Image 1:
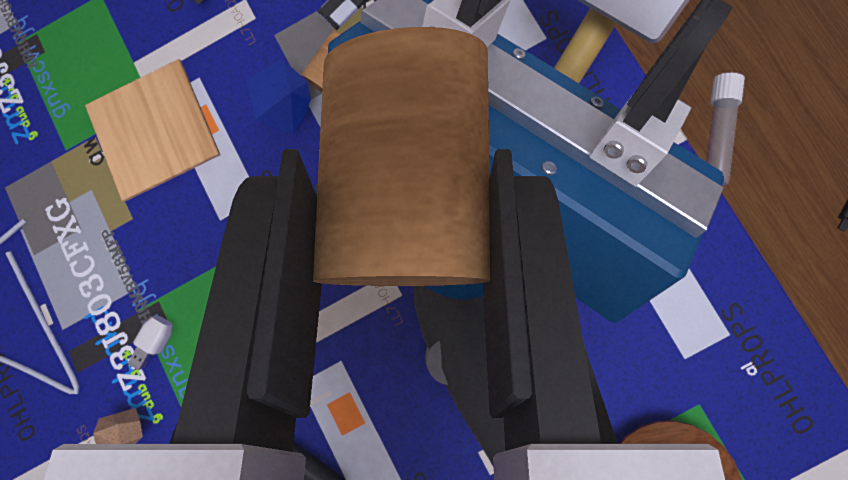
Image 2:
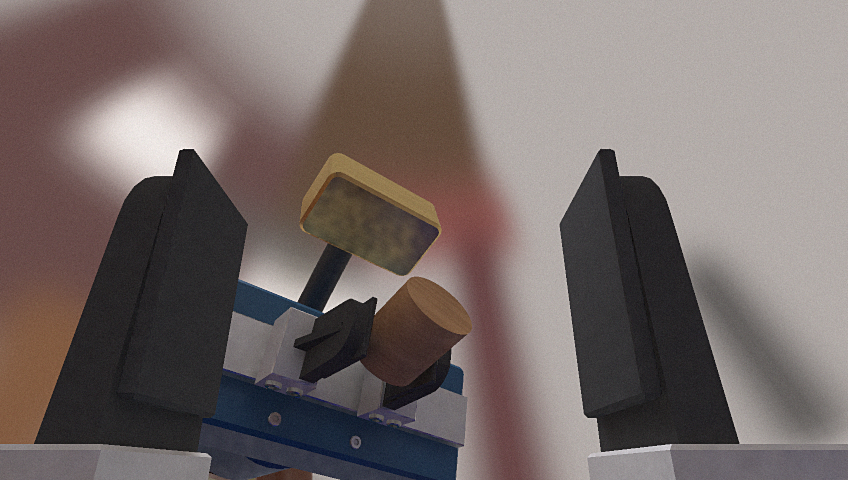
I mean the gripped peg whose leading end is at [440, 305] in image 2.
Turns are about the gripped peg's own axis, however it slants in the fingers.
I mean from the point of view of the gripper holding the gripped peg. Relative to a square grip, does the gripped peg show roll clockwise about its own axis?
no
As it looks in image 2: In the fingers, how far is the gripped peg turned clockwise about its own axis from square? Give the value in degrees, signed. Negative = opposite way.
19
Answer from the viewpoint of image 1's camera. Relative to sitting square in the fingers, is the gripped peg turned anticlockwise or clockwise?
anticlockwise
